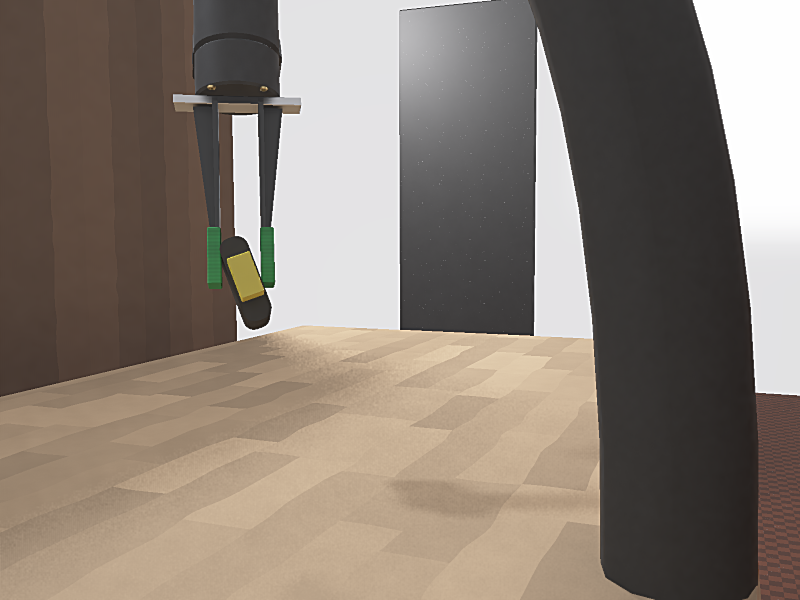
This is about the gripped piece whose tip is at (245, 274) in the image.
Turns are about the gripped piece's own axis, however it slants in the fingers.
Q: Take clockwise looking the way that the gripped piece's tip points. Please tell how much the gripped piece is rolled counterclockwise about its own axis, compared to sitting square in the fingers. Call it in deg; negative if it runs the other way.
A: -19
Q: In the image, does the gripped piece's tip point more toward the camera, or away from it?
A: Toward
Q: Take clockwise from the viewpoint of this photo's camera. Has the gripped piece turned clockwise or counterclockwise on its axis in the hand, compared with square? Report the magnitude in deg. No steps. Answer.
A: 19° counterclockwise
